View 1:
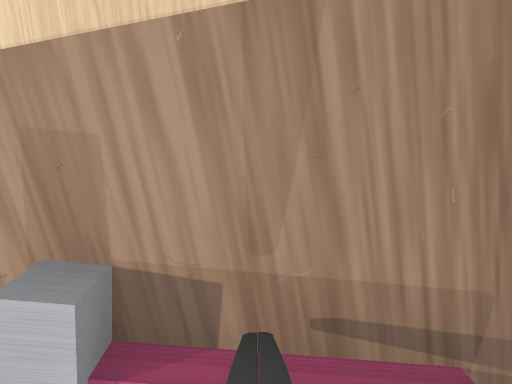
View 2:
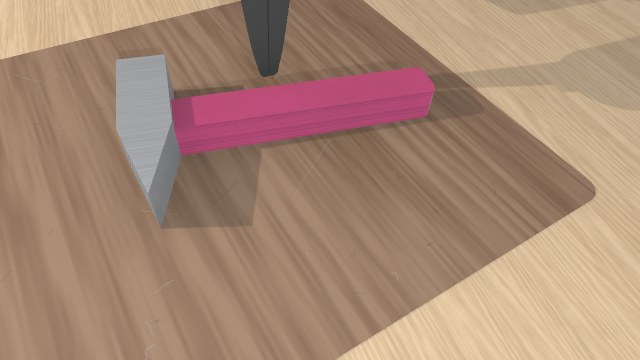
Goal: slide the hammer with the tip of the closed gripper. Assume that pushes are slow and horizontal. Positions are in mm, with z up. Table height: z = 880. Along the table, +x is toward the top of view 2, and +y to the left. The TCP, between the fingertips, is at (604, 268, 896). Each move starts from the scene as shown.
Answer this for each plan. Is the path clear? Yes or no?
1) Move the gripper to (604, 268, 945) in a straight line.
Yes
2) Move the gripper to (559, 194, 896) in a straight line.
No
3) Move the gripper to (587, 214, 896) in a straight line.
No
